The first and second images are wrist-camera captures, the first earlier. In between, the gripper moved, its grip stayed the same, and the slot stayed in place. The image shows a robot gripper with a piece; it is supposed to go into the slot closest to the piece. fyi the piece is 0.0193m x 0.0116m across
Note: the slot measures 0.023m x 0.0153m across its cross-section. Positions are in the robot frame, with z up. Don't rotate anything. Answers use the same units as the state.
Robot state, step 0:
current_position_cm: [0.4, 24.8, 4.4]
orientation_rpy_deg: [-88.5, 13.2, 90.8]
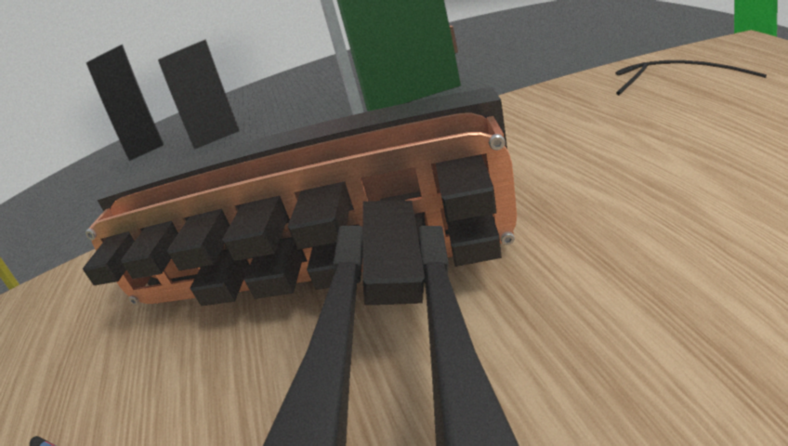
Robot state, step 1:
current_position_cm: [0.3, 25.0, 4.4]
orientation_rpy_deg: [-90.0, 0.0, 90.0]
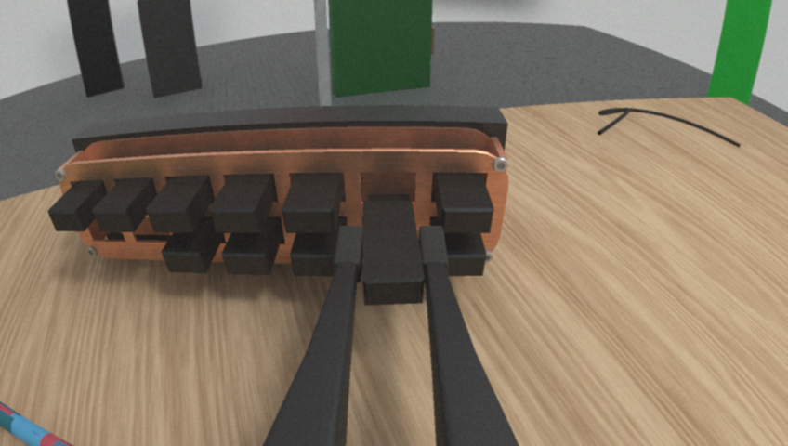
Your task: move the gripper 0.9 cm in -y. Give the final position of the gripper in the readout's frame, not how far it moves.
[0.3, 24.1, 4.4]
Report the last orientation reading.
[-90.0, 0.0, 90.0]
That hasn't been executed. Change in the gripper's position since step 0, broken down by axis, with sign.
[-0.1, 0.2, 0.0]
